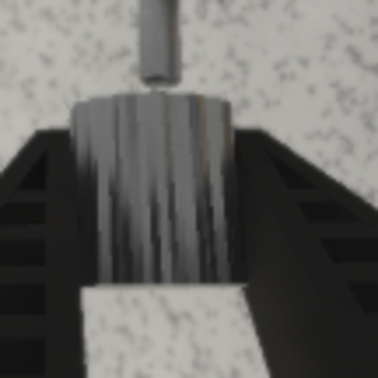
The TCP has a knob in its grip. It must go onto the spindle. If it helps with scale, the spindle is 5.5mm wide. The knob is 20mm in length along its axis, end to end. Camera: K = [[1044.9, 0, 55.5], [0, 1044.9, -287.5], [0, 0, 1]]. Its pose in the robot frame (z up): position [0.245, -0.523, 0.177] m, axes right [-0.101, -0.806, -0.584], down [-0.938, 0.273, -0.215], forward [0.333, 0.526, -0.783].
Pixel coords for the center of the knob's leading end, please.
[150, 106]

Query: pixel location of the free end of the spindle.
[160, 85]

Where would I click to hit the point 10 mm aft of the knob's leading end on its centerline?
[155, 194]

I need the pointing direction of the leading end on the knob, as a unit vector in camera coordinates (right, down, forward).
[-0.01, -0.86, 0.51]

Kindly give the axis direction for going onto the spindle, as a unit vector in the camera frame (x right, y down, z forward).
[0.03, -0.86, 0.50]

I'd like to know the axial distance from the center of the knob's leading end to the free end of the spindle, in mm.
3

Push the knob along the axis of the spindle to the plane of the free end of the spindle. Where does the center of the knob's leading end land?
[150, 84]

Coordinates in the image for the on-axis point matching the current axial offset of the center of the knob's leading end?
[160, 108]

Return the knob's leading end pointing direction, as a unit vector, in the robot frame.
[0.98, 0.04, -0.21]

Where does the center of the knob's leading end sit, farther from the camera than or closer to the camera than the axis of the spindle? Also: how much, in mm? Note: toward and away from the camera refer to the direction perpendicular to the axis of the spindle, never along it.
Can't tell exactly from this view: probably between 7 mm closer and 4 mm farther. I'd look again from closer, or from another side.

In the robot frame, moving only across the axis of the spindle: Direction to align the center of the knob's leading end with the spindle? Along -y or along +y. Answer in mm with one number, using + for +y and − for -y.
-1

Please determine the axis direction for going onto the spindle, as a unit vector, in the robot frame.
[0.97, 0.00, -0.23]

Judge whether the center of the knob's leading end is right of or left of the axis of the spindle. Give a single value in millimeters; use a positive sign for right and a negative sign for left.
-1

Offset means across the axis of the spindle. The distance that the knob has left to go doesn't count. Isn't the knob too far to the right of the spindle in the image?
No

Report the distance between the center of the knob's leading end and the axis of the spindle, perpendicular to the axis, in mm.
2
